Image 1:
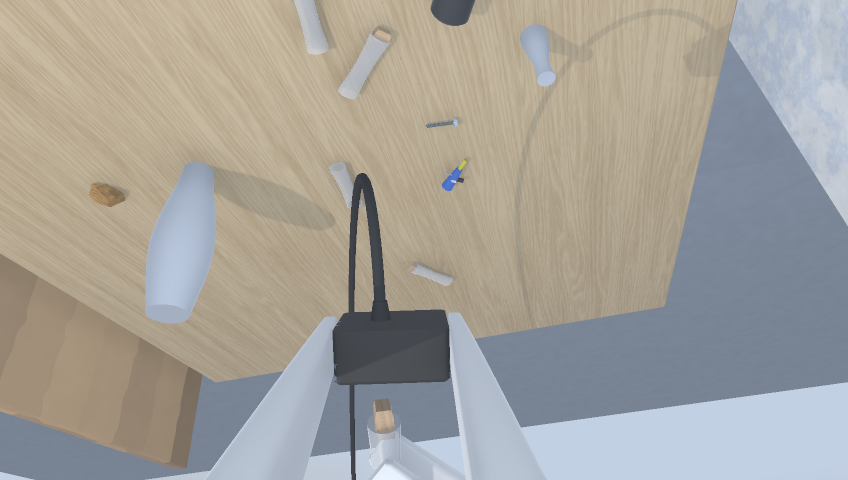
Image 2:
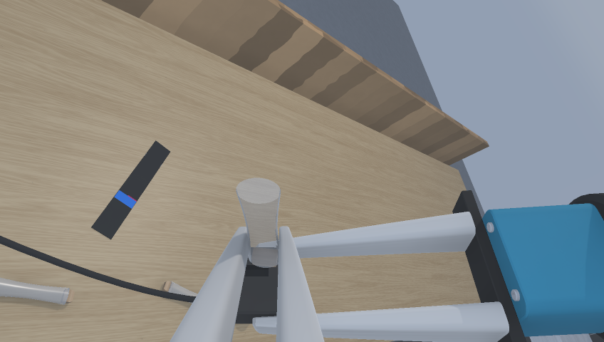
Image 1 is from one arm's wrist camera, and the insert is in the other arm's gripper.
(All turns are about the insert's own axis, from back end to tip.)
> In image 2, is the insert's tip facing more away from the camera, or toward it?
away
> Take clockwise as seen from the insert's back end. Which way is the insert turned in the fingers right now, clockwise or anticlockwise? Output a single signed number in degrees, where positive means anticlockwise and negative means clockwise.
-7
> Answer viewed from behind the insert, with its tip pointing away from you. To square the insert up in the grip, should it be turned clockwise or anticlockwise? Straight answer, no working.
anticlockwise
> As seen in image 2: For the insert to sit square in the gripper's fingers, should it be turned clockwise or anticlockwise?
anticlockwise
